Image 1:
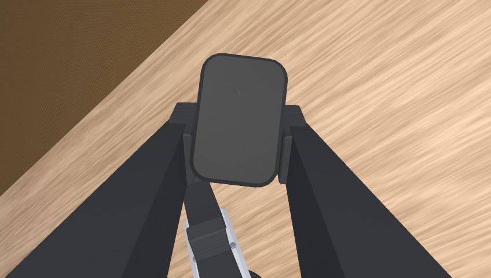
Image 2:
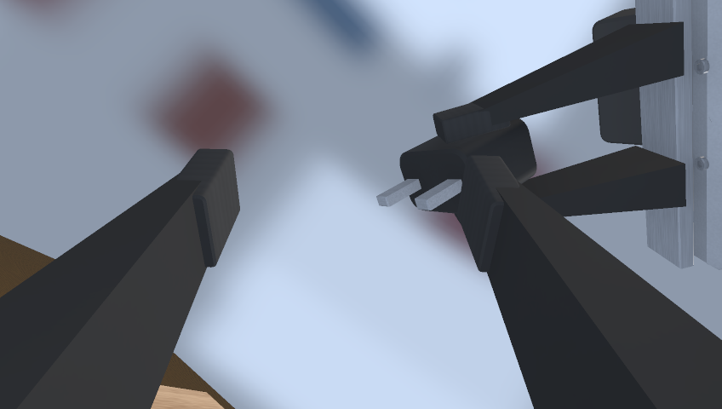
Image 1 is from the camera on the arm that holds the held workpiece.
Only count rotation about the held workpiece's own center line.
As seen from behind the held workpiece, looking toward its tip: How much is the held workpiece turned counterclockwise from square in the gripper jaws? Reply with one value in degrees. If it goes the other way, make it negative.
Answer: -5
